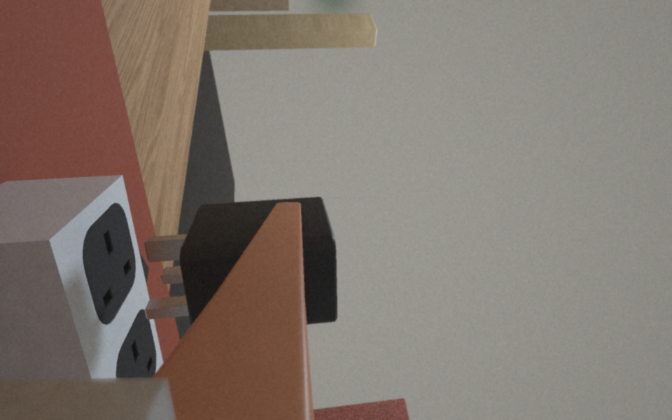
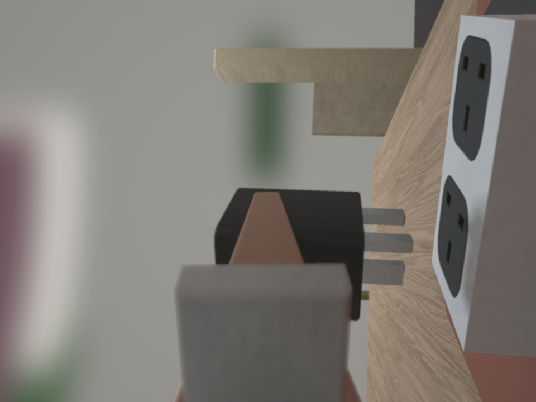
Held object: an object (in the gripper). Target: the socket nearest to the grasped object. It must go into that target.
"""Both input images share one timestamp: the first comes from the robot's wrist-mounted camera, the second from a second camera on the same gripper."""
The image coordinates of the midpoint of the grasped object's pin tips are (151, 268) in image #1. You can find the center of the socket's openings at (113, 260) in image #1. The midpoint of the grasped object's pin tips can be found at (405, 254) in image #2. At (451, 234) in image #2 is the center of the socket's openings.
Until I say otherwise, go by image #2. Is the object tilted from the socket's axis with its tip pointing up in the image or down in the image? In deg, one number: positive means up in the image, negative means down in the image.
0

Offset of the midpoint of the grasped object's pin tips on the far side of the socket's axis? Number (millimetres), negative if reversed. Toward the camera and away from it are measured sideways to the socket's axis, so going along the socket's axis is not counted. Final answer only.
-11

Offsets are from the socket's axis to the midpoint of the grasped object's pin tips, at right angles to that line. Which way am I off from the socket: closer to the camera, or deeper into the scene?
Closer to the camera.

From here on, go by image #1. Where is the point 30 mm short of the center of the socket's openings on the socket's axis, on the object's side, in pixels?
(194, 254)

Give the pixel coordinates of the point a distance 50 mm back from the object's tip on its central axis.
(292, 257)

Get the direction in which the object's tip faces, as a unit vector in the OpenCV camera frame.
[-0.99, 0.07, -0.12]

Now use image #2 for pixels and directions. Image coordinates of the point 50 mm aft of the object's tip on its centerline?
(265, 247)

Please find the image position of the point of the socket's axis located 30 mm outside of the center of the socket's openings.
(369, 230)

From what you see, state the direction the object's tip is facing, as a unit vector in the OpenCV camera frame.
[0.99, 0.04, -0.13]

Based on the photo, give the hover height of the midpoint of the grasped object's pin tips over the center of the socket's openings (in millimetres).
18 mm

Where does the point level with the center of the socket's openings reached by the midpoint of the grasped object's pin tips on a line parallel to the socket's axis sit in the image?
(458, 257)

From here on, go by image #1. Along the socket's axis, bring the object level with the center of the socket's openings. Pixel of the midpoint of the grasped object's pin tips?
(98, 272)

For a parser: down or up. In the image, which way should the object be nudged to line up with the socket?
up

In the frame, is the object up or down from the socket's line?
It's down from the line in the frame.
